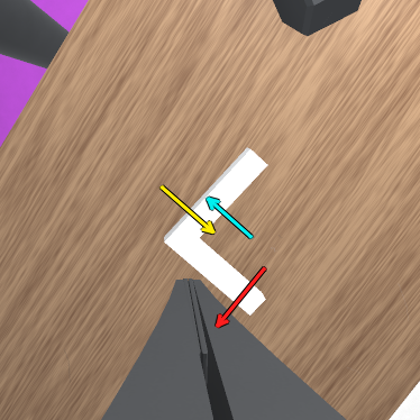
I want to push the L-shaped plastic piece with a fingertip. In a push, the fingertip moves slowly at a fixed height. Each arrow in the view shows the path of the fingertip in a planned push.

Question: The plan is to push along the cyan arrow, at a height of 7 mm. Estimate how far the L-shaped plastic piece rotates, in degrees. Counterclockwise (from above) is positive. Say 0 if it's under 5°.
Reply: 14
